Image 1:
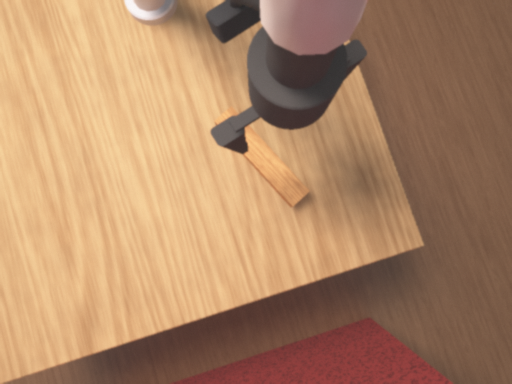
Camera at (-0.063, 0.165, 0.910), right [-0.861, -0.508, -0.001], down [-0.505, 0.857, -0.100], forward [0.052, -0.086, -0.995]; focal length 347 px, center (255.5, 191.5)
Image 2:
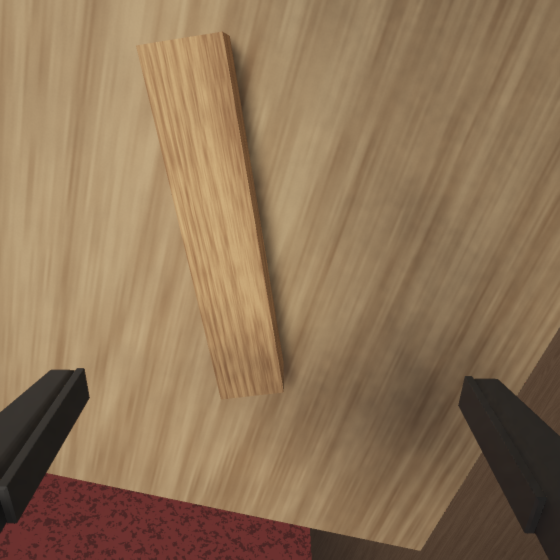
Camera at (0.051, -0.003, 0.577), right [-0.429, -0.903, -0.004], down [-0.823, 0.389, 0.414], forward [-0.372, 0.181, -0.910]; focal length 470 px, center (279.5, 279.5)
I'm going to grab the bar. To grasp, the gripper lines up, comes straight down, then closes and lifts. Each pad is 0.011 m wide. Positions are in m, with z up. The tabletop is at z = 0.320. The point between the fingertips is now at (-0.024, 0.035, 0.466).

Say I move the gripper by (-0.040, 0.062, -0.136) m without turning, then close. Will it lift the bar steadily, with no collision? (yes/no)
yes

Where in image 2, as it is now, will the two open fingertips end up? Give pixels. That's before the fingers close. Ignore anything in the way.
(125, 330) and (303, 334)

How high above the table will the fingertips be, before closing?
0.010 m
